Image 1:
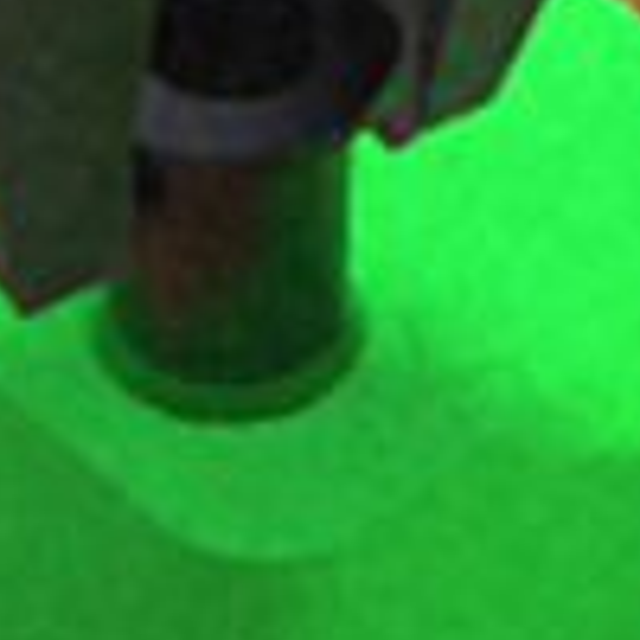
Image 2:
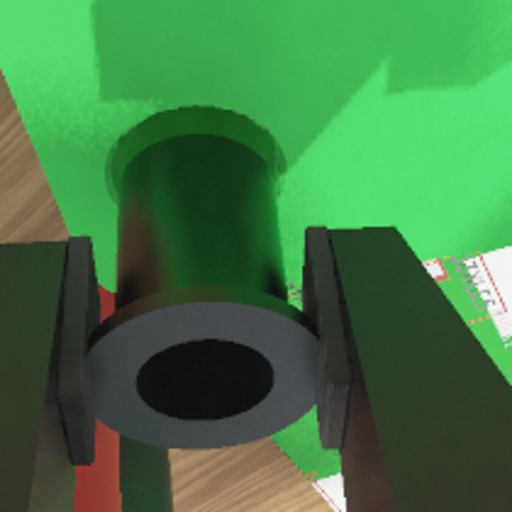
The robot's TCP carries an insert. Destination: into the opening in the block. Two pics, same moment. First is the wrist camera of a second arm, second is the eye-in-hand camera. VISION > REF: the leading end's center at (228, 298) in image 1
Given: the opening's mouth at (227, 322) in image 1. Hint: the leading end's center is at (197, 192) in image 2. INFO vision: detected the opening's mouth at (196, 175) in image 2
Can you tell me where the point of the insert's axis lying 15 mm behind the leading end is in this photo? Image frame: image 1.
(228, 158)
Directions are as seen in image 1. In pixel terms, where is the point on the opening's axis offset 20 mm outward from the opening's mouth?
(227, 135)
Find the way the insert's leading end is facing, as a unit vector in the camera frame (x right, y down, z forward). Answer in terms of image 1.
[-0.01, 0.64, 0.77]
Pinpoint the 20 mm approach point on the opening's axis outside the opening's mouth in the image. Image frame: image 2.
(202, 303)
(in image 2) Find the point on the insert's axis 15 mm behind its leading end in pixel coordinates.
(201, 288)
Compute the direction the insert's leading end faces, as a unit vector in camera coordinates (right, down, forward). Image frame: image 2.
[-0.09, -0.70, 0.71]
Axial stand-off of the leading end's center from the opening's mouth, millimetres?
2.8 mm
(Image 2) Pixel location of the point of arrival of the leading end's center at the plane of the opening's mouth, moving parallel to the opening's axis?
(196, 176)
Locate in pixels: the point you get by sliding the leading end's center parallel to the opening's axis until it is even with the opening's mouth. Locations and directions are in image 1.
(228, 323)
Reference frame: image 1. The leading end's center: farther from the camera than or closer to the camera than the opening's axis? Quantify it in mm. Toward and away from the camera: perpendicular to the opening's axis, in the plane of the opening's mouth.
0.1 mm closer
